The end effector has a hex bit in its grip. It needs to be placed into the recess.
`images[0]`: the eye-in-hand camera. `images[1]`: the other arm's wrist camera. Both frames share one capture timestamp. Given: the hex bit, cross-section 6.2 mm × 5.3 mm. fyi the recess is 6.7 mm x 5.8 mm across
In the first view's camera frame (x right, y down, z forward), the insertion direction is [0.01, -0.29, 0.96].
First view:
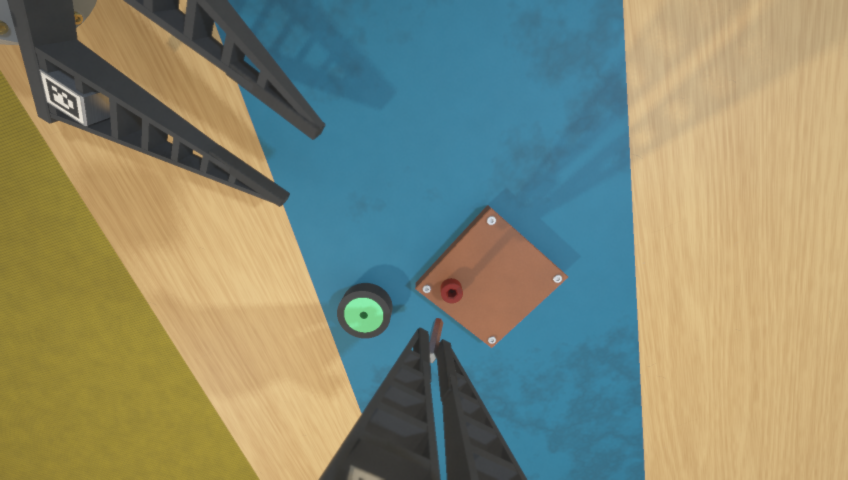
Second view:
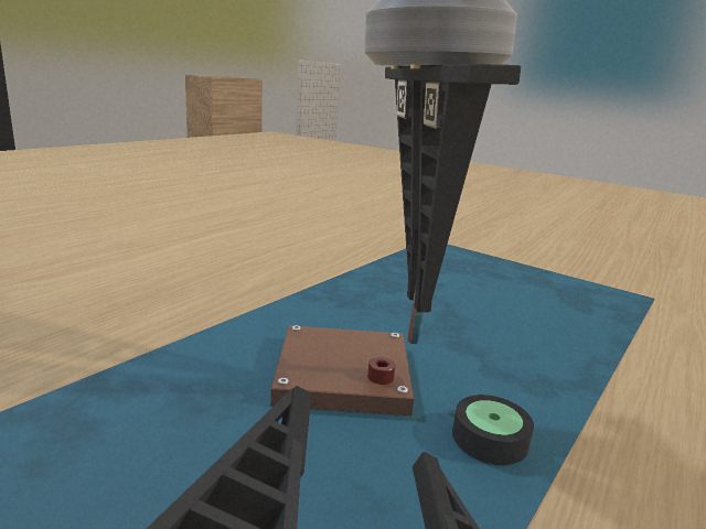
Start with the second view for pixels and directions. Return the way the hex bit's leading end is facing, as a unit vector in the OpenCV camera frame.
[-0.06, 0.86, 0.50]
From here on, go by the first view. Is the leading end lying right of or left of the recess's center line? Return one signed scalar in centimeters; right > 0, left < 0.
-1.0
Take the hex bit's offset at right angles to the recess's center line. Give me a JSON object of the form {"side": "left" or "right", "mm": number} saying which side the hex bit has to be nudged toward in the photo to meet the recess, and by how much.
{"side": "right", "mm": 10}
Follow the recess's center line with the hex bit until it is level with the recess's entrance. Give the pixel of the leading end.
[437, 310]
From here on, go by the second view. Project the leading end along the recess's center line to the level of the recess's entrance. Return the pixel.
[410, 364]
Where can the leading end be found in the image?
[412, 341]
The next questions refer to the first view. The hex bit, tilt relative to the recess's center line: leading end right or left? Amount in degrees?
right, 7 degrees
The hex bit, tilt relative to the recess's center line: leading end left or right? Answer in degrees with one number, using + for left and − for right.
-7
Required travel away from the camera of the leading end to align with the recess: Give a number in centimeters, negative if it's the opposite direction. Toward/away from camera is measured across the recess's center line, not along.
-1.1
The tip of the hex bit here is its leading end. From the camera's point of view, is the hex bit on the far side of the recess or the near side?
The far side
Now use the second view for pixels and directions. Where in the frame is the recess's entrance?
[382, 363]
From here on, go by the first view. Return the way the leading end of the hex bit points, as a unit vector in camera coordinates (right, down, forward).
[0.15, -0.17, 0.97]
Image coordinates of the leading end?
[438, 322]
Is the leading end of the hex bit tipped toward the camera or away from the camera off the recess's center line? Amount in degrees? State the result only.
away, 8 degrees
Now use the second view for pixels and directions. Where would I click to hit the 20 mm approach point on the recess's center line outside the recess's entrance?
[385, 329]
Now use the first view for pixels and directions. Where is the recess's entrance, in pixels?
[452, 293]
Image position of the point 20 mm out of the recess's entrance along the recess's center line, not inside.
[454, 309]
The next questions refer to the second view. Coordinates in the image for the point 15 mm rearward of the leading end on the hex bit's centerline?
[416, 318]
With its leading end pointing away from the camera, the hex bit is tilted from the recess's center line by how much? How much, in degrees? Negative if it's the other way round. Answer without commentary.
10
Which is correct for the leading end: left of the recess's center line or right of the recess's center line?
right
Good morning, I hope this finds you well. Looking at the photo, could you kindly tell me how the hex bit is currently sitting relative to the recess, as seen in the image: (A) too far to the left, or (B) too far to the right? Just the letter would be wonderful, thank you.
B
